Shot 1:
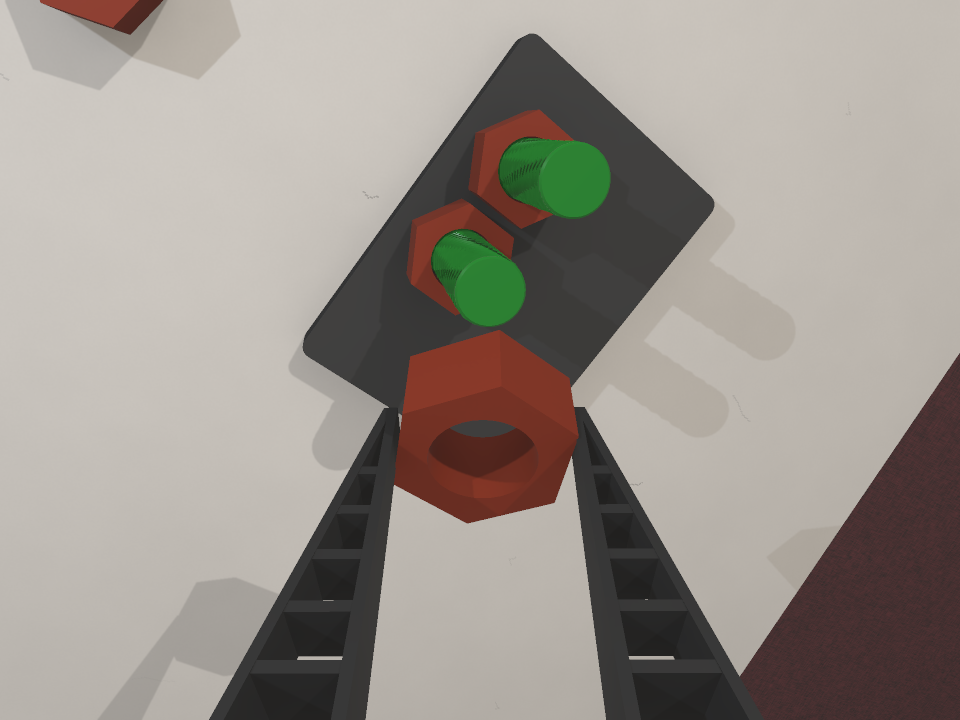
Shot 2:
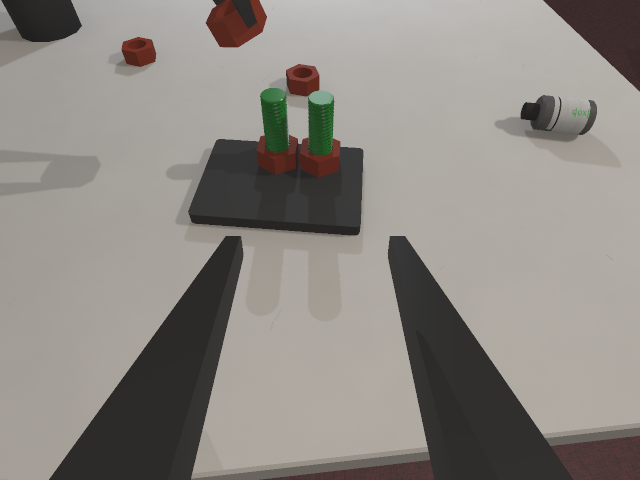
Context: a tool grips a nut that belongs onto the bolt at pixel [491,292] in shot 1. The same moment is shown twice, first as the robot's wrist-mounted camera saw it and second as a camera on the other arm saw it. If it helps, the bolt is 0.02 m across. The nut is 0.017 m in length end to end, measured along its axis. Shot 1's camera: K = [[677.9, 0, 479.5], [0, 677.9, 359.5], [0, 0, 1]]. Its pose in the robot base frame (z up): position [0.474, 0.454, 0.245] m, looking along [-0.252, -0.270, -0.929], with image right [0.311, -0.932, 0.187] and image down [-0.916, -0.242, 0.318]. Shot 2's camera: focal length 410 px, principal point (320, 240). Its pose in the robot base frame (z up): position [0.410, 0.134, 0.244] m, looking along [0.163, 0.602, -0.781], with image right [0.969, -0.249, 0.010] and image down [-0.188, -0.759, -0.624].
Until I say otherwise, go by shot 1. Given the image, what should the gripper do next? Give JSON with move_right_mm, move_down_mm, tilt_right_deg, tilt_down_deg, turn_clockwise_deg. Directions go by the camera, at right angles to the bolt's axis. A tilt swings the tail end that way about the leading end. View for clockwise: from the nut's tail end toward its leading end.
{"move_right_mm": 10.7, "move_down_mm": -12.3, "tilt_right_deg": 10, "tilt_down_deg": -19, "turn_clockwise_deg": 0}
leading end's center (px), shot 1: (482, 401)
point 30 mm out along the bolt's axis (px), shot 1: (518, 323)
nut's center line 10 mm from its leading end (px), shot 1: (482, 434)
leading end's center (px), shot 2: (243, 32)
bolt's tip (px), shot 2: (273, 94)
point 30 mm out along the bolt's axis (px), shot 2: (269, 54)
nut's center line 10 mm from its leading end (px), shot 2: (235, 17)
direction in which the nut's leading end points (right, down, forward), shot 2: [0.36, 0.56, 0.75]
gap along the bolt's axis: 43.8 mm
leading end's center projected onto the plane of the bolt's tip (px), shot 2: (251, 92)
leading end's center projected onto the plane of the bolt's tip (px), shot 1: (451, 339)
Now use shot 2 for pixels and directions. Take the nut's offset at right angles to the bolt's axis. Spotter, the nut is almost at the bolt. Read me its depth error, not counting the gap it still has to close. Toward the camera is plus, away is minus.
-4.7 mm
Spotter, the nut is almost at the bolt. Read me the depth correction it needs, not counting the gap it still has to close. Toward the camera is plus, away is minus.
+4.7 mm
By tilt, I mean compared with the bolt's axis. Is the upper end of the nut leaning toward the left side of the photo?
Yes
